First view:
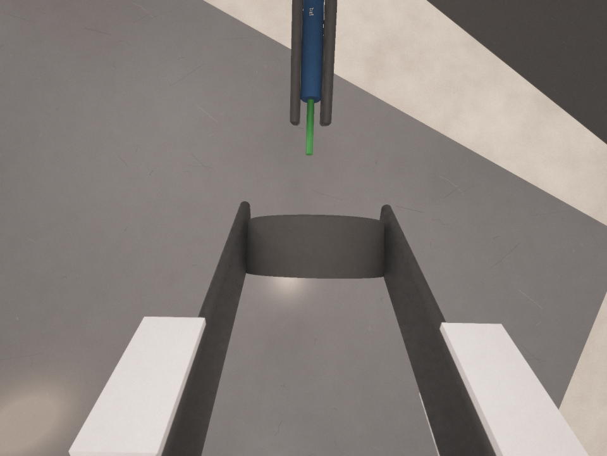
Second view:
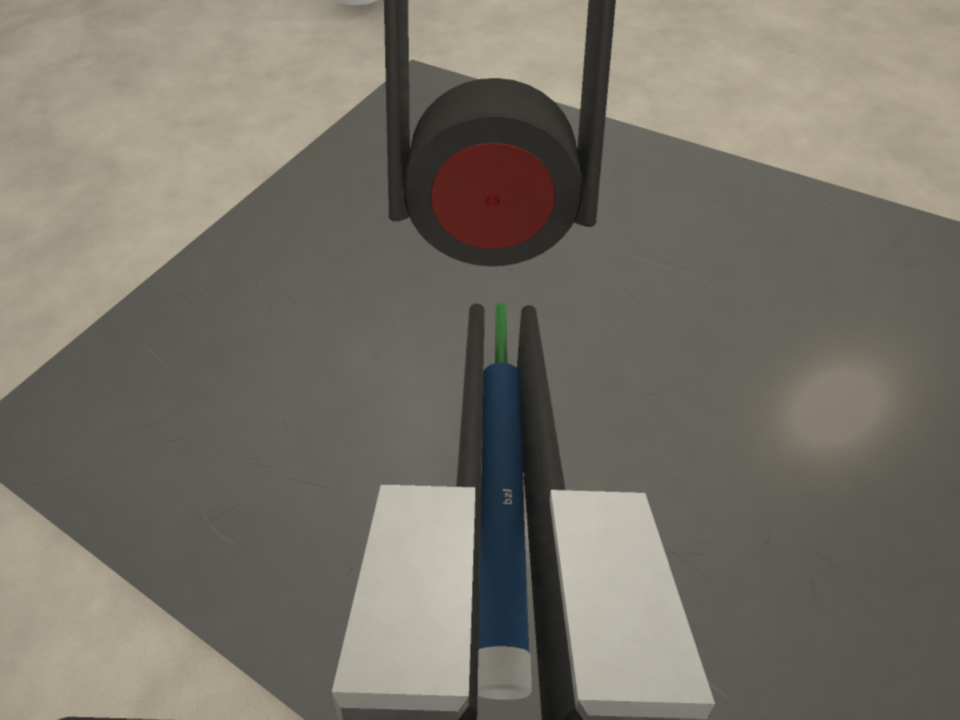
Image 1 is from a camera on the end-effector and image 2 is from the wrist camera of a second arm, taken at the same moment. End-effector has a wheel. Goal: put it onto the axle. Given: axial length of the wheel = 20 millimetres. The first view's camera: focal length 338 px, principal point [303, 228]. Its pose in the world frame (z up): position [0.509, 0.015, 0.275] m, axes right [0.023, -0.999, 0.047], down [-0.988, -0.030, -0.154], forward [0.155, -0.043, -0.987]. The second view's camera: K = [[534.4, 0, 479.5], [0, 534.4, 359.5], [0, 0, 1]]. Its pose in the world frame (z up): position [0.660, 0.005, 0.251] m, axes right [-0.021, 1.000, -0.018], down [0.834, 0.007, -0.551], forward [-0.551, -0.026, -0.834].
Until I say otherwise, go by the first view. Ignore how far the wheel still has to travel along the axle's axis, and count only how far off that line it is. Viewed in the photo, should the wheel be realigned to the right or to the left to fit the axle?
Left
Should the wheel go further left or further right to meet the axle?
left
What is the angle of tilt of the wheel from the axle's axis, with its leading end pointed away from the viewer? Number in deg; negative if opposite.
4
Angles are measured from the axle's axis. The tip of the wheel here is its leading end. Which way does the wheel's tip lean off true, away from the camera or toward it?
Away
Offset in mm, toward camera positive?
14.9 mm
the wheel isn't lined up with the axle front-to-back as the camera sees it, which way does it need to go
back, away from the camera
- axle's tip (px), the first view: [309, 154]
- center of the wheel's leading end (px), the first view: [315, 222]
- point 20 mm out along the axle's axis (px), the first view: [307, 200]
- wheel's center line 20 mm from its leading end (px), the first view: [314, 272]
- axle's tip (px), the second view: [500, 306]
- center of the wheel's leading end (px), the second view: [492, 201]
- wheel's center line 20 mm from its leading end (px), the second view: [493, 163]
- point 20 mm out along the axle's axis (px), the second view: [500, 262]
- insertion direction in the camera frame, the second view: [-0.02, 0.75, -0.66]
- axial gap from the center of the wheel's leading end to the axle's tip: 30.2 mm
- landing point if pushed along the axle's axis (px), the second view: [492, 264]
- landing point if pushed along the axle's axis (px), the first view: [317, 146]
